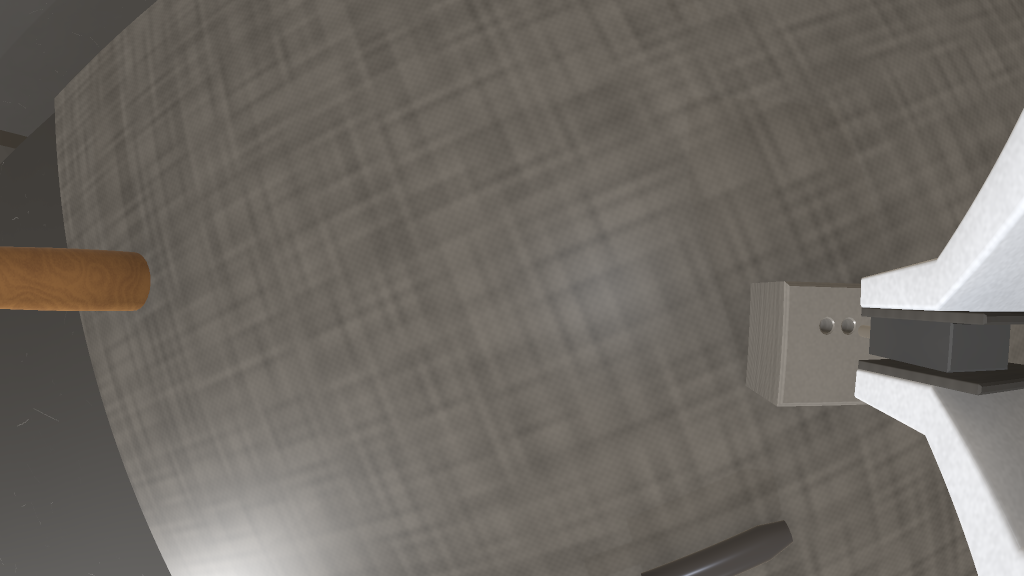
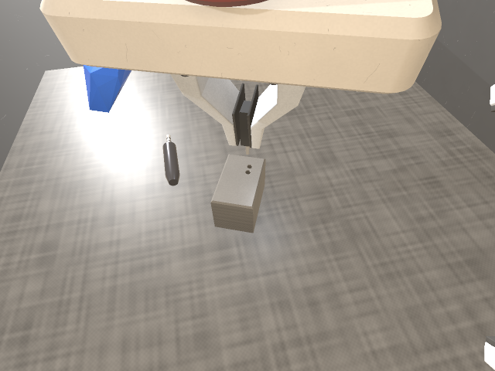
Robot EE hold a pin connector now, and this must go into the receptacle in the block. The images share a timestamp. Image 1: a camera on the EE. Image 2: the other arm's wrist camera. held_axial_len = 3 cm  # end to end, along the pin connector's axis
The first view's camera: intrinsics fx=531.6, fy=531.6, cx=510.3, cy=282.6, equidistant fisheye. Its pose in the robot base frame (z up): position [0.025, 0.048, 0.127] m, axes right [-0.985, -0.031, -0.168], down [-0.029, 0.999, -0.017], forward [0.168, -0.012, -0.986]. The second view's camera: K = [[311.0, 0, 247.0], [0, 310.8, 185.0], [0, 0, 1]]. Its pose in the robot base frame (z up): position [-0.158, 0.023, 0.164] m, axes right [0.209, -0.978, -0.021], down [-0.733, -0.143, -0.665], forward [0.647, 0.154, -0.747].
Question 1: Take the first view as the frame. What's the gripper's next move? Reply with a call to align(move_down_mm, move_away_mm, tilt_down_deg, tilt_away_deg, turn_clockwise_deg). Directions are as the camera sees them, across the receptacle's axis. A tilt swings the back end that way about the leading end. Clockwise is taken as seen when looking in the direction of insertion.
align(0.0, -0.1, 0, 0, 0)
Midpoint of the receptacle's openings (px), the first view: (837, 325)
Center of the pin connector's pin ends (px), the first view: (874, 331)
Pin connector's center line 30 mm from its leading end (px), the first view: (981, 346)
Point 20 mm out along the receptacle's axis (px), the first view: (886, 332)
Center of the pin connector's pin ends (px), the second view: (248, 150)
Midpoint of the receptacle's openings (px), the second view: (248, 169)
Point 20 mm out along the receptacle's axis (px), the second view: (248, 144)
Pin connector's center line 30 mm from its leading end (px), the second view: (247, 107)
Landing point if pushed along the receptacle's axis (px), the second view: (248, 169)
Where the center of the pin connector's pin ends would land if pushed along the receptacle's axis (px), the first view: (838, 325)
